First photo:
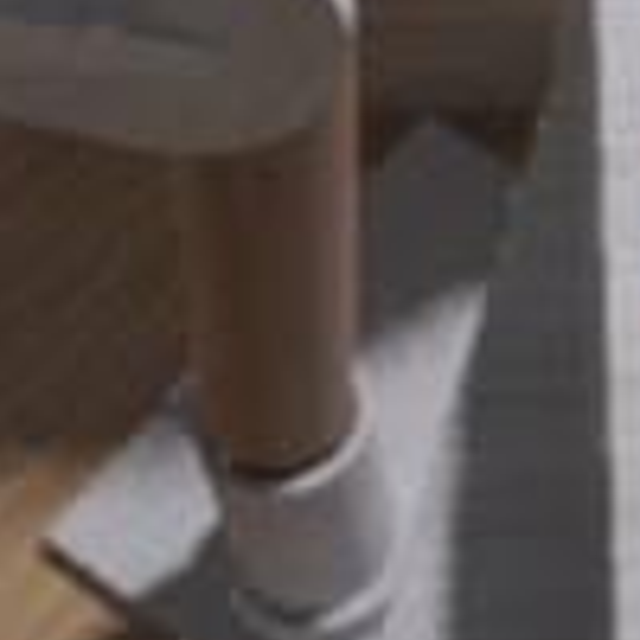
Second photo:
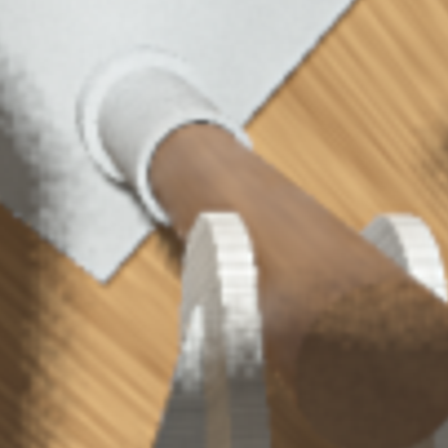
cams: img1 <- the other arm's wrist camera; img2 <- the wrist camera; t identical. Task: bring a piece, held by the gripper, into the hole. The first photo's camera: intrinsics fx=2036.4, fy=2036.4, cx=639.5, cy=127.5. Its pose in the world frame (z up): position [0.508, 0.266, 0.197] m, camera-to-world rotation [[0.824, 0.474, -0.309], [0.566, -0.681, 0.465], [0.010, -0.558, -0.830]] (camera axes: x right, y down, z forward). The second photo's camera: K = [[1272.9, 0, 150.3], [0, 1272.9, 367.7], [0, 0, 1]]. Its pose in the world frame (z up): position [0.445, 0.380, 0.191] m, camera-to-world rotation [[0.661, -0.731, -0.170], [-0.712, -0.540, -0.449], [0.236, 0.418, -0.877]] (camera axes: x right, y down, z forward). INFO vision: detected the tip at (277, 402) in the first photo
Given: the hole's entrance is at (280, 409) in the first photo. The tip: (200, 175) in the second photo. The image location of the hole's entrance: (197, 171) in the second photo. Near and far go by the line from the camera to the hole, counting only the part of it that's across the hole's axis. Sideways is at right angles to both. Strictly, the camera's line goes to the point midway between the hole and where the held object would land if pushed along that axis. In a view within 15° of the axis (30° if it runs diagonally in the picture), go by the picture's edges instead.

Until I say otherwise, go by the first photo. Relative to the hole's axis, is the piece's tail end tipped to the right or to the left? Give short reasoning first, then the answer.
Tip at (277, 402)
30 mm back along its center line: (265, 184)
If it were straight, that would be at (221, 221)
The difference has a component of 53.1 px to the right
At about 13.62 px/mm, that's 53.1 / 13.62 = 3.9 mm
Its tail end leans asin(3.9 / 30) = 7° that way, so its tip points to the left
Answer: right
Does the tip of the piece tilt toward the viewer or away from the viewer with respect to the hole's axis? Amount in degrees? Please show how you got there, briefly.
Tip at (277, 402)
30 mm back along its center line: (265, 184)
If it were straight, that would be at (221, 221)
The difference has a component of 25.4 px away from the viewer
At about 11.18 px/mm, that's 25.4 / 11.18 = 2.3 mm
Its tail end leans asin(2.3 / 30) = 4° that way, so its tip points toward the viewer
Answer: toward, 4 deg
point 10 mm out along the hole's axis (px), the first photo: (263, 356)
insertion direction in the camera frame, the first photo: [-0.01, 0.56, 0.83]
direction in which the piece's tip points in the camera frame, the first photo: [-0.10, 0.65, 0.75]
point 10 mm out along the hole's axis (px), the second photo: (218, 194)
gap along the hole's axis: 1.5 mm
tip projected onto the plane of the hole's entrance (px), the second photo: (197, 171)
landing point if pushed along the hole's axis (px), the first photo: (279, 409)
